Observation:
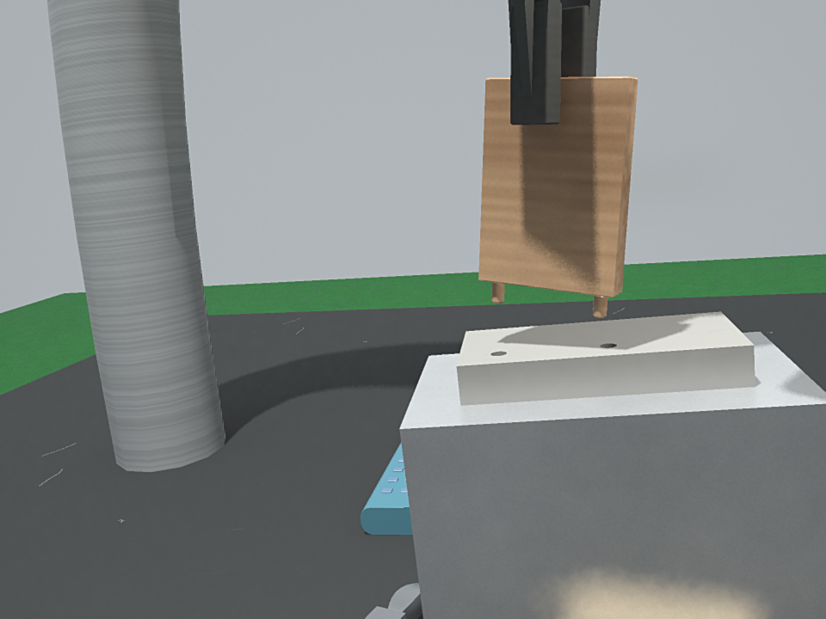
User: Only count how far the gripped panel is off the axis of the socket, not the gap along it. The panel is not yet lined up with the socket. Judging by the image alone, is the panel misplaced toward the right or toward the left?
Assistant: Toward the left

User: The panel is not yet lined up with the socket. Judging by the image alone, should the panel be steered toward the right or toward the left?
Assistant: Toward the right

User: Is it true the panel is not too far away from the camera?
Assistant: No

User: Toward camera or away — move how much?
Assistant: 2.3 mm toward the camera.

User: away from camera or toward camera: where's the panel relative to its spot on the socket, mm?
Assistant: away from camera, 2.3 mm

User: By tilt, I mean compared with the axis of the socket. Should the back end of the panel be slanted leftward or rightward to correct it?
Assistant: It should be slanted leftward.
